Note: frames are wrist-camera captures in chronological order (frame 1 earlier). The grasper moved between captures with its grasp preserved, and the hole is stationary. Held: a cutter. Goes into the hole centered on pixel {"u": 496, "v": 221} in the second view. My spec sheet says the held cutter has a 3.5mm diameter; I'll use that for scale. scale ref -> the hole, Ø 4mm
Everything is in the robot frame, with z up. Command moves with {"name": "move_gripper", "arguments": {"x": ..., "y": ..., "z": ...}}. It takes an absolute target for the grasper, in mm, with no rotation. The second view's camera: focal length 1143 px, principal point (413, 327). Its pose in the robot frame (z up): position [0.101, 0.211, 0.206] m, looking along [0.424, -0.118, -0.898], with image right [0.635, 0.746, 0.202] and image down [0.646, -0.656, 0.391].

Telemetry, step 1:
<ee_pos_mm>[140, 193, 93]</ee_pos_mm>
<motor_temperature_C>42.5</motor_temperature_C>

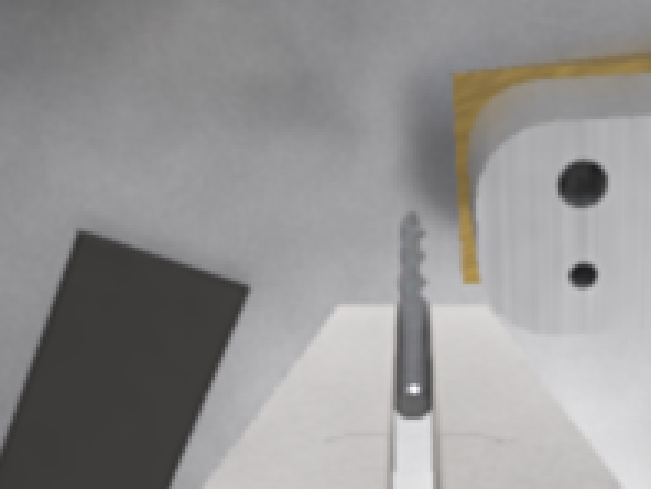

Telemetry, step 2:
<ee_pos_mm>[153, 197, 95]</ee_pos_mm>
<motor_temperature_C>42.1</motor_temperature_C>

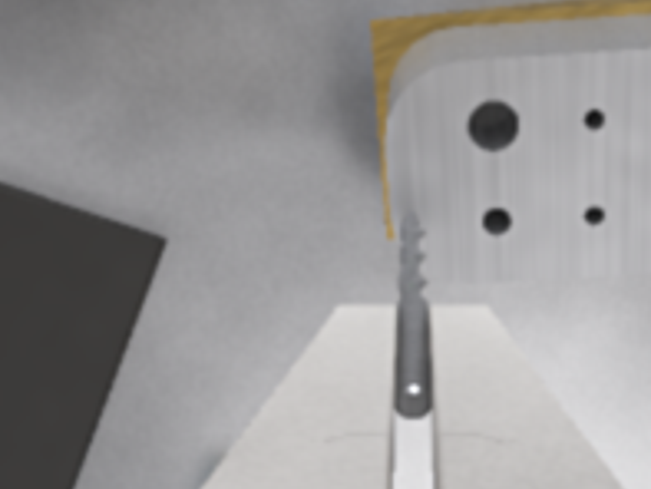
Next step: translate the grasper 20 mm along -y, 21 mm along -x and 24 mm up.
{"name": "move_gripper", "arguments": {"x": 132, "y": 177, "z": 119}}
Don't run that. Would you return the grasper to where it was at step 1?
{"name": "move_gripper", "arguments": {"x": 140, "y": 193, "z": 93}}
